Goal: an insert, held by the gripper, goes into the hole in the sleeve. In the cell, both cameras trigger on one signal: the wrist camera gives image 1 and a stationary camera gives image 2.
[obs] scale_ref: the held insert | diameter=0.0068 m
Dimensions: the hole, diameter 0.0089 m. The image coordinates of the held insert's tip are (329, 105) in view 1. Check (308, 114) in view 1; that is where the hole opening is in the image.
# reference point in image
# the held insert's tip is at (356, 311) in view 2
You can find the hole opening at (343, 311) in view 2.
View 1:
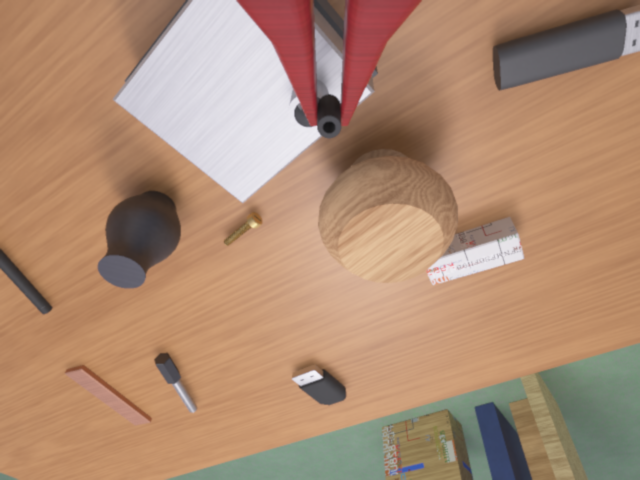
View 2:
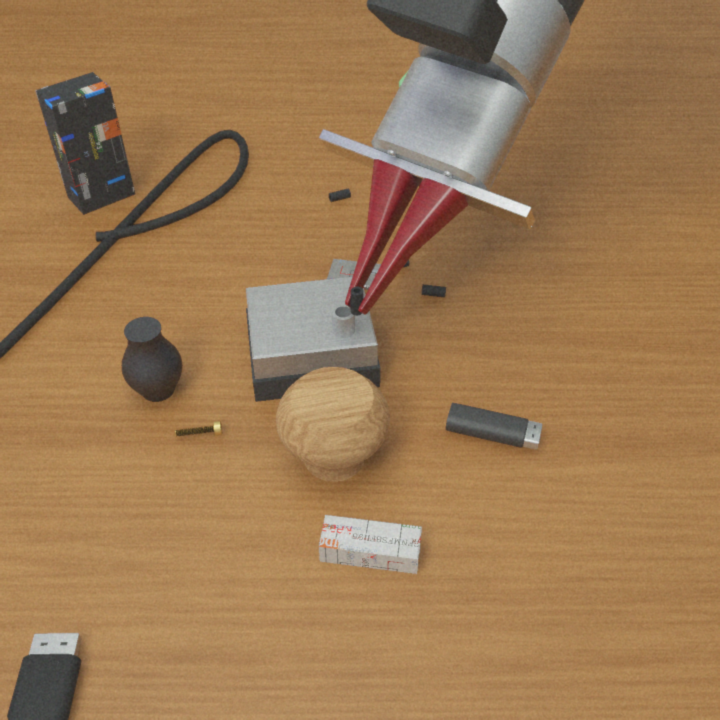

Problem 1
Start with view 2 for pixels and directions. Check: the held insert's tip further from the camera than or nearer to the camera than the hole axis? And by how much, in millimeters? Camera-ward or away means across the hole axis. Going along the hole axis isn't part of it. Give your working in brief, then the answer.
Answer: View 2: leading end at (356, 311), hole at (343, 311)
View 1: leading end at (329, 105), hole at (308, 114)
Let g be the gap along the axis, d the offset away from view 2's camera, and s the offset to the right in view 2
s ≈ 7.2 mm
In view 2 it looks 0.1 mm out along the axis: 0.74 g + 0.68 d - 0.01 s = 0.1
In view 1 it looks -3.4 mm out along the axis: 0.41 g - 0.66 d - 0.63 s = -3.4
Solving: g = 1.2 mm, d = -1.0 mm
Answer: 1.0 mm nearer
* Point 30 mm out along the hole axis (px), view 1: (301, 164)
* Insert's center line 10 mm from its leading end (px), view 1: (329, 119)
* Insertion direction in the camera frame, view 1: [0.03, -0.66, 0.75]
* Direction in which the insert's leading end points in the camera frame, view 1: [0.01, -0.66, 0.75]
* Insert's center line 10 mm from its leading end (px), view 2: (356, 297)
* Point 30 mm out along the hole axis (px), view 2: (342, 268)
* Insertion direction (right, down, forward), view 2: [0.00, 0.70, 0.72]
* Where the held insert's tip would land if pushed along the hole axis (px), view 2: (356, 312)
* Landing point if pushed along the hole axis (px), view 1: (329, 103)
